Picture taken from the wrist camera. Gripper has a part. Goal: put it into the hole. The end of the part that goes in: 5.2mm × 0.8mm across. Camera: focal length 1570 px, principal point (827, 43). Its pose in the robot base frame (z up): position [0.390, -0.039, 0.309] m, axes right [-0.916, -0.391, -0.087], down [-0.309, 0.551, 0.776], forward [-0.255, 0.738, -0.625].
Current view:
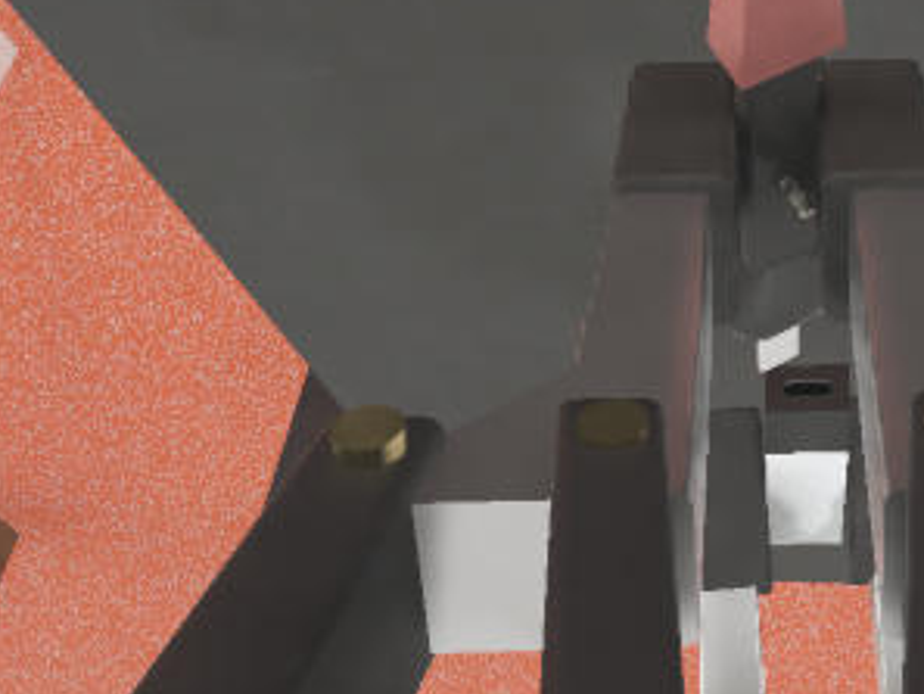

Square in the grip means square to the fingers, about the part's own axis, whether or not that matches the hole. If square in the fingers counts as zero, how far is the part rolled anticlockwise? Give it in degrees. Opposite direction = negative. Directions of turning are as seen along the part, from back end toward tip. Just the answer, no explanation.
28
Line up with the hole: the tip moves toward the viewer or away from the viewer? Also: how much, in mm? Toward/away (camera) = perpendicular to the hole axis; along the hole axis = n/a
away, 4.4 mm
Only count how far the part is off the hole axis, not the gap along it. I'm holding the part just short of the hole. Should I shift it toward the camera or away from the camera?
I should shift it away from the camera.
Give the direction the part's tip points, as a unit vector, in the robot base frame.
[-0.37, 0.93, 0.01]
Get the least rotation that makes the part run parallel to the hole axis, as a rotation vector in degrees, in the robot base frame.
[-1, -1, 0]
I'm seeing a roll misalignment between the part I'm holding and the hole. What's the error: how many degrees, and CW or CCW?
28° CCW
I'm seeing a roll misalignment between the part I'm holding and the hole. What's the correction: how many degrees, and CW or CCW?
28° CW
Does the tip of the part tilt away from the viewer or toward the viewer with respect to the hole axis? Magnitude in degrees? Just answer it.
toward, 1 degree
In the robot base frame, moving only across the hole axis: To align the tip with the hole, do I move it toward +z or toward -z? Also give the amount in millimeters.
-z, 4.7 mm
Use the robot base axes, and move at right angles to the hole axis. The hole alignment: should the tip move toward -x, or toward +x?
-x
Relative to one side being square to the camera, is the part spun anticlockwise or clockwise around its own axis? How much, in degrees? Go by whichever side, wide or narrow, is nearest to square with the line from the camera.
anticlockwise, 29 degrees
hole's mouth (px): (807, 388)
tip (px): (778, 360)
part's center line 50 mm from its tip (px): (777, 98)
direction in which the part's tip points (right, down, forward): [-0.02, 0.64, 0.77]
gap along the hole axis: 16.2 mm
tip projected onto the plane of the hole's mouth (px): (778, 420)
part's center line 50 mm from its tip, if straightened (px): (776, 109)
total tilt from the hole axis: 1 degree
